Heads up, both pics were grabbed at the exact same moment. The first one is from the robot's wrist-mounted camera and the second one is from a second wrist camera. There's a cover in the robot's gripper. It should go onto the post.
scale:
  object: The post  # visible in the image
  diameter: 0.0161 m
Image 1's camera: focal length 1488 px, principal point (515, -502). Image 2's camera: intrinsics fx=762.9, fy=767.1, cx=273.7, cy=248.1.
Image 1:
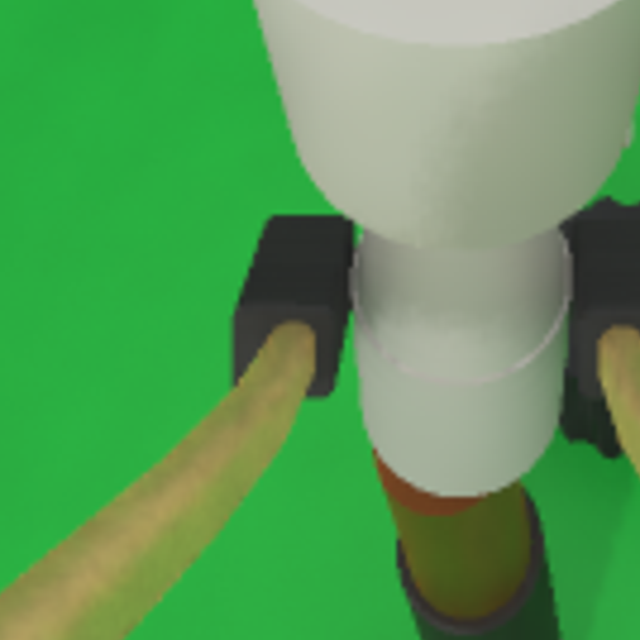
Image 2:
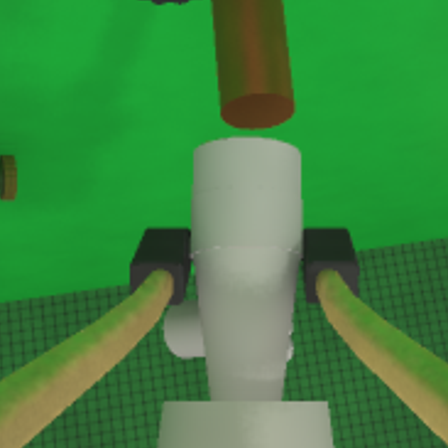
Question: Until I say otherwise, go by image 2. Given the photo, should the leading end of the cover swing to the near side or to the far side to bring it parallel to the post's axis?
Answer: Far side
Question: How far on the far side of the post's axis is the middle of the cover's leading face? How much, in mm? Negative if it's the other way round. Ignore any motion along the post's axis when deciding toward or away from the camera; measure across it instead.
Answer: +1.4
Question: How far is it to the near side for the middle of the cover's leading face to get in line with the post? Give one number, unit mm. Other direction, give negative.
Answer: +1.4
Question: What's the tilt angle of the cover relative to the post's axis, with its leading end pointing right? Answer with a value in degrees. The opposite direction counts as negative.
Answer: +5.4
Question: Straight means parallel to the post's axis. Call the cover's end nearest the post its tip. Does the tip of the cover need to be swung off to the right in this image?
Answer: No.
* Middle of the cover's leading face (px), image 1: (462, 389)
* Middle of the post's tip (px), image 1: (441, 436)
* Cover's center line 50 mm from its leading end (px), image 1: (461, 98)
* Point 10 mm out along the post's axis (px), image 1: (432, 400)
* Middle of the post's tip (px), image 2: (258, 112)
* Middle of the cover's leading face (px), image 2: (247, 153)
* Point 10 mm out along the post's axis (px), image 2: (262, 155)
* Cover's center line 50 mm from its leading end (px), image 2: (246, 395)
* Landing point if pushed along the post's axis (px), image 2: (243, 116)
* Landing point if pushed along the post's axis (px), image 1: (469, 421)
